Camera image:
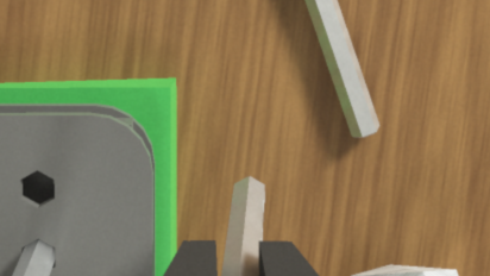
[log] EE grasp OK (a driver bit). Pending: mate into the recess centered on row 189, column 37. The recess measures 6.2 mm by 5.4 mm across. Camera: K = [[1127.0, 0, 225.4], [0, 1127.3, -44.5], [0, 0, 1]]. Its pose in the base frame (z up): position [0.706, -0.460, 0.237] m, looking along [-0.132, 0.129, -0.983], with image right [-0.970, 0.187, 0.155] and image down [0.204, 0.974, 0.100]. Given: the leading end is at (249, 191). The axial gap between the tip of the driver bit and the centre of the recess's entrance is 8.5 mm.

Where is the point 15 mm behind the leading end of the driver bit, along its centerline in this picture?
(245, 229)
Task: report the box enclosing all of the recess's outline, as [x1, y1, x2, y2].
[20, 171, 54, 206]
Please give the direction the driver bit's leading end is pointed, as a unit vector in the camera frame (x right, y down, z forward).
[0.06, -0.15, 0.99]
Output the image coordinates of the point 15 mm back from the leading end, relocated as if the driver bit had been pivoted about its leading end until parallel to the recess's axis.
(253, 225)
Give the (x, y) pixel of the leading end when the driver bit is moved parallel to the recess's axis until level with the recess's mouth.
(247, 175)
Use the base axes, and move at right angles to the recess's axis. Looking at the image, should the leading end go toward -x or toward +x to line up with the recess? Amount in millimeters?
33 mm +x
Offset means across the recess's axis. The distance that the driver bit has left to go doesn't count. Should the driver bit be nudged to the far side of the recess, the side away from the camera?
Yes
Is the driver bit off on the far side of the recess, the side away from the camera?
No
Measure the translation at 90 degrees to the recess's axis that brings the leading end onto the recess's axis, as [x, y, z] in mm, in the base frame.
[33.1, -4.3, -4.6]
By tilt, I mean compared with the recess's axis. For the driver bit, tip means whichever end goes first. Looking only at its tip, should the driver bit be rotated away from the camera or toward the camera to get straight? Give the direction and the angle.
Away from the camera, 3°
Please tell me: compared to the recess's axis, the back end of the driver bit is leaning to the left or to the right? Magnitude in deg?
4 deg left
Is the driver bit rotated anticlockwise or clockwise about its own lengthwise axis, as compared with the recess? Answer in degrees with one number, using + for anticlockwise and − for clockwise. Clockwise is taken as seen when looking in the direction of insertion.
-1
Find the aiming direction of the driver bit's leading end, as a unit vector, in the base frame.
[-0.21, 0.00, -0.98]
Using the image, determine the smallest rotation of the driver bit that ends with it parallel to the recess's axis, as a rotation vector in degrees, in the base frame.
[2, -5, 0]
